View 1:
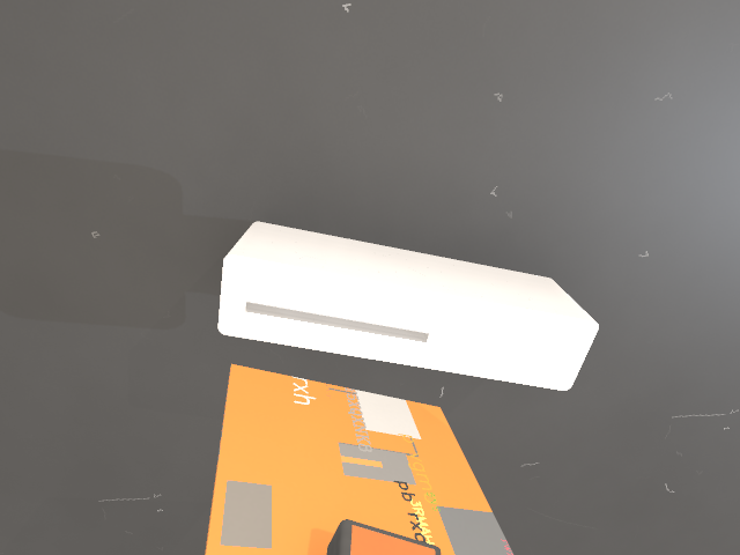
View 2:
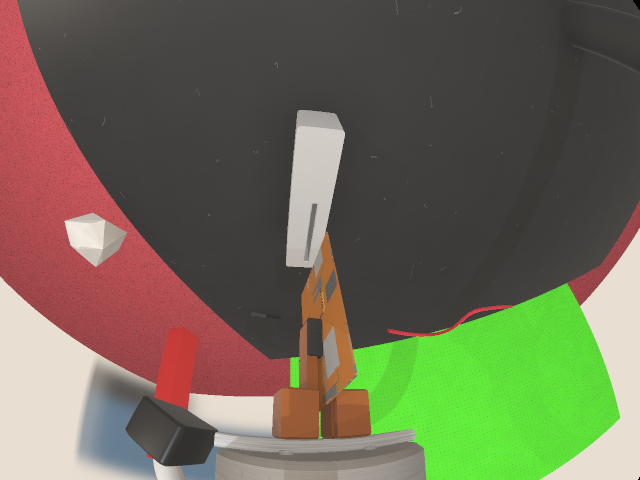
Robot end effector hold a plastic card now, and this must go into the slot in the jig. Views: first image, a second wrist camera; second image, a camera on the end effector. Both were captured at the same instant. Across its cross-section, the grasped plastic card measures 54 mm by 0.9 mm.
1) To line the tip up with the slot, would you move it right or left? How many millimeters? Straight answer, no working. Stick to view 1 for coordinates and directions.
Left, 2.7 mm

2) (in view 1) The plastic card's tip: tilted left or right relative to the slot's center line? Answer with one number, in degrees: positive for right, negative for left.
-10

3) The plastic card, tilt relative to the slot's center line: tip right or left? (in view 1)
Left

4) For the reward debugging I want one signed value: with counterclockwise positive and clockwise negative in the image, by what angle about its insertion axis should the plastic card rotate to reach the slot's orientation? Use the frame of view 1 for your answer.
11°

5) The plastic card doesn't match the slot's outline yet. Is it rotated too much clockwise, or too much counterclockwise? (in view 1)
It's rotated too much clockwise.

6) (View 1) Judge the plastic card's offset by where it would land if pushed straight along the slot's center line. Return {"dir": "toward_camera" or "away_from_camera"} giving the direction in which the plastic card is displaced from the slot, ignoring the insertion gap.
{"dir": "away_from_camera"}

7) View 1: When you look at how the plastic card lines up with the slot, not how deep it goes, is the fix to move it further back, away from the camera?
No

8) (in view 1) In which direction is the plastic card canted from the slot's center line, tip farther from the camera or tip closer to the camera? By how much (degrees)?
Closer, 2°

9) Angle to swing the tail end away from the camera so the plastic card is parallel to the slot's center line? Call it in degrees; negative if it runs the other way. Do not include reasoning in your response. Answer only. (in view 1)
-2

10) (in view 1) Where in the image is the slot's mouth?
[338, 323]

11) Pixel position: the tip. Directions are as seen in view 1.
[343, 388]

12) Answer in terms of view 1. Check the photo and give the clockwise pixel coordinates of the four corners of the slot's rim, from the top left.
[245, 302], [429, 334], [426, 343], [244, 312]

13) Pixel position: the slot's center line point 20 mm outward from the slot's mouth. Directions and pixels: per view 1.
[335, 359]

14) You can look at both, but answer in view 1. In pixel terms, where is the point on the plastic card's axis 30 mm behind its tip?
[367, 490]

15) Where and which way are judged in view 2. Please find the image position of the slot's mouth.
[310, 235]

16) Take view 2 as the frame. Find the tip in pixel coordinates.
[313, 267]

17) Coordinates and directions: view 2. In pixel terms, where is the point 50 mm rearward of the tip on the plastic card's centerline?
[320, 333]

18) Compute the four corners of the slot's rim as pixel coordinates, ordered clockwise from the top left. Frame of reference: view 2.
[312, 204], [317, 204], [308, 261], [304, 261]

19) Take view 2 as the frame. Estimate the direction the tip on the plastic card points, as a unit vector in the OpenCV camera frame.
[-0.07, -0.57, 0.82]

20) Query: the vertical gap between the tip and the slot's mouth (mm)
31.3 mm

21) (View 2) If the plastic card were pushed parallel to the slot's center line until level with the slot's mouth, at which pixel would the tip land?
[311, 233]

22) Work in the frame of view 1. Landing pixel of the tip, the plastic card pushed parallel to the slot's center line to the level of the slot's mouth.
[347, 326]

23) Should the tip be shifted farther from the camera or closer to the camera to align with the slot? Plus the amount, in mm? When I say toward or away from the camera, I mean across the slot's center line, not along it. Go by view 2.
Farther, 2.6 mm

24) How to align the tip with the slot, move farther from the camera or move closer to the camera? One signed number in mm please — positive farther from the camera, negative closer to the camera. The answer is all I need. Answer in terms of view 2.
2.6
